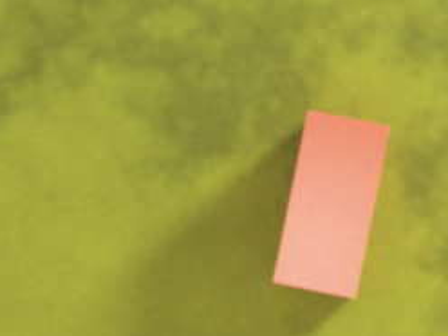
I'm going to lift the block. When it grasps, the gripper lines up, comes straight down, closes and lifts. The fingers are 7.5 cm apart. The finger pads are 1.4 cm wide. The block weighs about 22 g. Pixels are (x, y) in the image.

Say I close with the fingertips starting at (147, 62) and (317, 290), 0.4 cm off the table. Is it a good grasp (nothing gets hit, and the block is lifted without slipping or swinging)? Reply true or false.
false
